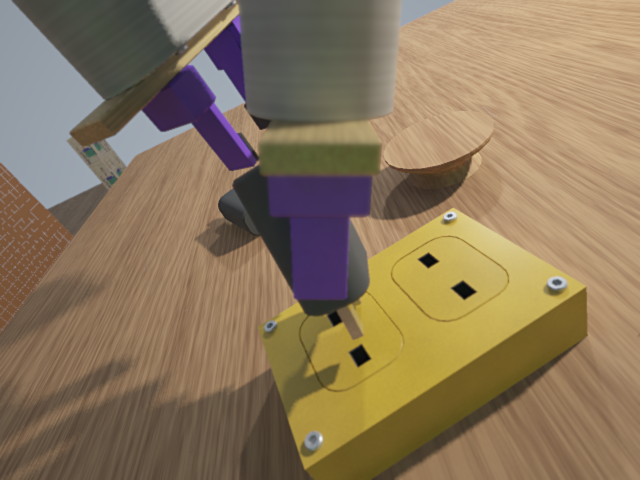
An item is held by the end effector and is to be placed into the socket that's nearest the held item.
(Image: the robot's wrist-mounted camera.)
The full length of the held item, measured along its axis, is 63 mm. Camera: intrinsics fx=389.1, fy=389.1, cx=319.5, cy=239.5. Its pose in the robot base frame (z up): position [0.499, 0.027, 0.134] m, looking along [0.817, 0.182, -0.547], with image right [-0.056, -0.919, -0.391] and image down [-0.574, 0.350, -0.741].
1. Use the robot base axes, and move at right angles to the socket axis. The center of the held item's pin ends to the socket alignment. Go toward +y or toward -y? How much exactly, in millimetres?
6.6 mm +y

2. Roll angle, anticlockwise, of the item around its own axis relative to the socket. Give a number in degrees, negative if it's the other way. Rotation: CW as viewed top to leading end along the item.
-18.0

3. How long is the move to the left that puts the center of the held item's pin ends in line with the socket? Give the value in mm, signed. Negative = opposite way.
6.7

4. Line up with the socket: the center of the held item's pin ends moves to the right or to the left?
left
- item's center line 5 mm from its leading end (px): (352, 305)

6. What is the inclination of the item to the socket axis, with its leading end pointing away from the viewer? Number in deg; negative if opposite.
-18.2

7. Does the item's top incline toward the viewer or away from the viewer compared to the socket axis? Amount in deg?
18.2 degrees away

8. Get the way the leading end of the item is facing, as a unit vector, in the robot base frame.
[-0.31, -0.07, -0.95]
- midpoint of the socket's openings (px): (347, 335)
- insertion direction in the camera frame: [0.39, 0.74, 0.55]

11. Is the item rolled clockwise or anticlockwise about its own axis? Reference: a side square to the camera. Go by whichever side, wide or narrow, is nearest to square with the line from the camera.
clockwise
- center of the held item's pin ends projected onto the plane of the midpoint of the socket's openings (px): (363, 326)
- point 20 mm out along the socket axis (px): (326, 299)

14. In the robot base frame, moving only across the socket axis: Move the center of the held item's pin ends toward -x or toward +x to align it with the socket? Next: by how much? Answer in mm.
1.4 mm -x
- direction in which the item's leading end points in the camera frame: [0.45, 0.86, 0.26]
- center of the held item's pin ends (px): (357, 316)

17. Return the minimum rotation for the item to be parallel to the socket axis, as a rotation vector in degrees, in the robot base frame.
[4, -18, 0]
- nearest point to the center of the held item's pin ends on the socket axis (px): (341, 325)
